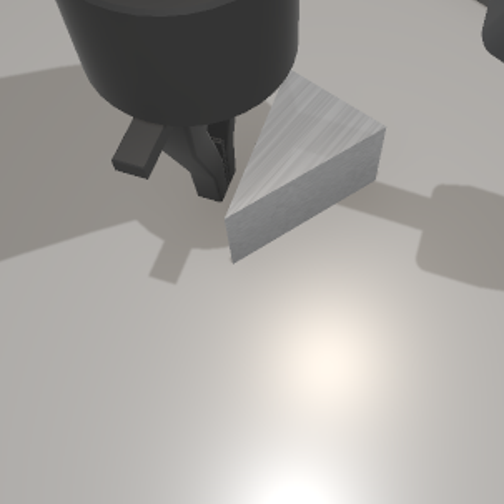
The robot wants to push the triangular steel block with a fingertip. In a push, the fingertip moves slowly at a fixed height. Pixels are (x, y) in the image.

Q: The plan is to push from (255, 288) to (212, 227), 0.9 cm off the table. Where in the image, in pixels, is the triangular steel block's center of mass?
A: (300, 163)

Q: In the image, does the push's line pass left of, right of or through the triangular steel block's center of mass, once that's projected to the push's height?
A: Left of it

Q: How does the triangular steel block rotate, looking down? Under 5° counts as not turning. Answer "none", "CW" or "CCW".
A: CW
